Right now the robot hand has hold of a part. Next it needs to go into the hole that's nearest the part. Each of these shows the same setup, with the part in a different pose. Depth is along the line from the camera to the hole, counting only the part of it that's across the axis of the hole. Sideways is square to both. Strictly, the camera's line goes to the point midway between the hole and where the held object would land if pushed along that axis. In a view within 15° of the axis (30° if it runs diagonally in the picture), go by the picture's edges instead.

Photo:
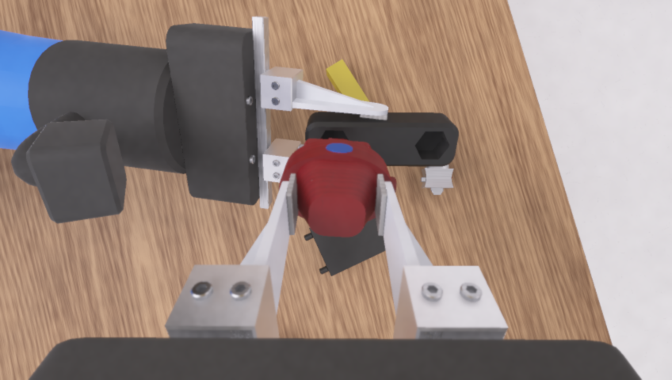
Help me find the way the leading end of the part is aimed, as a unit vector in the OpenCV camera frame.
[0.00, -0.45, 0.89]

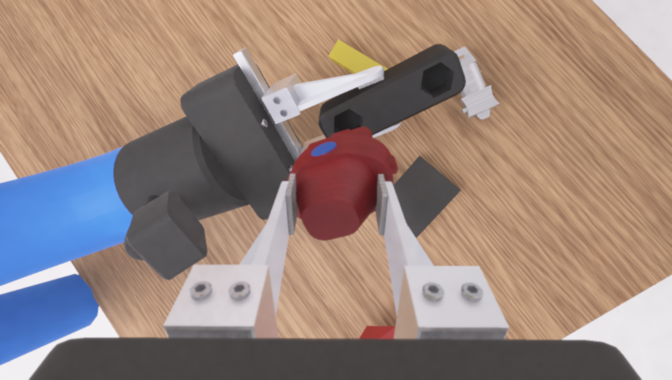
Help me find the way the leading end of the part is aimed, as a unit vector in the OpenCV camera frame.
[0.11, -0.53, 0.84]

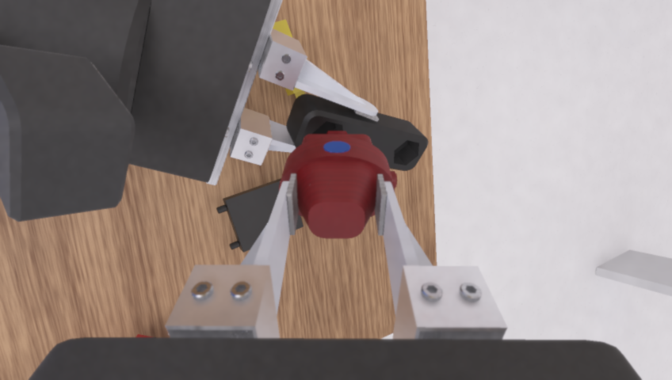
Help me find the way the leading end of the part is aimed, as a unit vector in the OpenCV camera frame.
[0.00, -0.53, 0.85]
